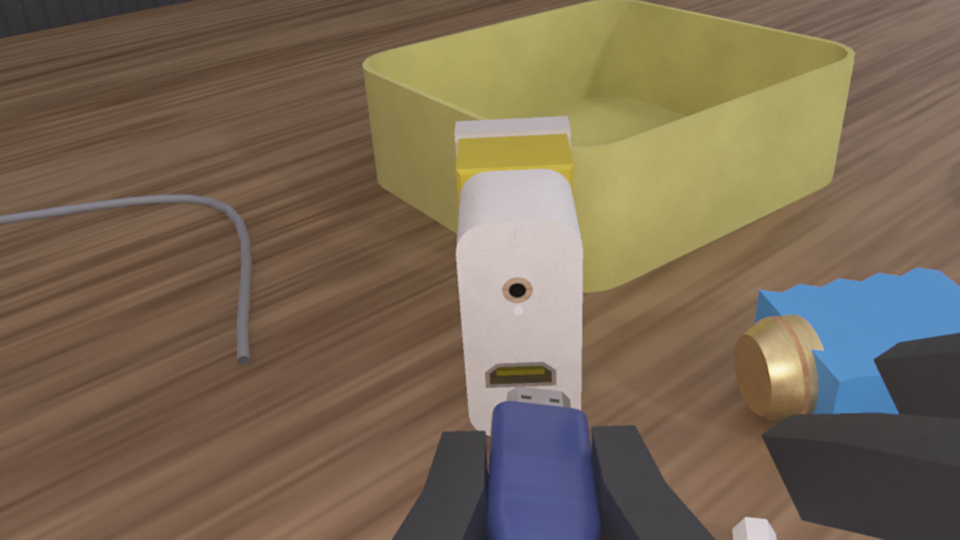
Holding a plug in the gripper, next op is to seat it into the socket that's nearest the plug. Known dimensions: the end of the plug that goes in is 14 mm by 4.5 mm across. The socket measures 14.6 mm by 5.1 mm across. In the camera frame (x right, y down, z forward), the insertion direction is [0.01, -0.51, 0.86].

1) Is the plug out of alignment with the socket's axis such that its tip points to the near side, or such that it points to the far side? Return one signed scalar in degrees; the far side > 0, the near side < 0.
+6.0
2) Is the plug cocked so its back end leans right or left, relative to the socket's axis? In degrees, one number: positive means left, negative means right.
+1.6
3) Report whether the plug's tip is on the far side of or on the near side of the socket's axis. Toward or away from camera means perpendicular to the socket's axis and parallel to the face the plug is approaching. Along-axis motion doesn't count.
Near side
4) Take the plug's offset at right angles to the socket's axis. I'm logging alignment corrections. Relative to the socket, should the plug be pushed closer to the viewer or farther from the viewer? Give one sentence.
It should be pushed farther from the viewer.
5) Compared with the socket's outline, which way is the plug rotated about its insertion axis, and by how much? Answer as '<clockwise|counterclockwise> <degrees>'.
clockwise 9.1
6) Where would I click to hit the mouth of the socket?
[520, 374]
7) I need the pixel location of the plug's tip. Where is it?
[538, 396]
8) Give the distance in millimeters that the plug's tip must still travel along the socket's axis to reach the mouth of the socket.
9 mm
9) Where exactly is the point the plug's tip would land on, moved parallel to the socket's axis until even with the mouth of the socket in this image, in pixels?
[536, 370]
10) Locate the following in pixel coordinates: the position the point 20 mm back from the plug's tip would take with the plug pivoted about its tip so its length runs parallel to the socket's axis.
[543, 460]
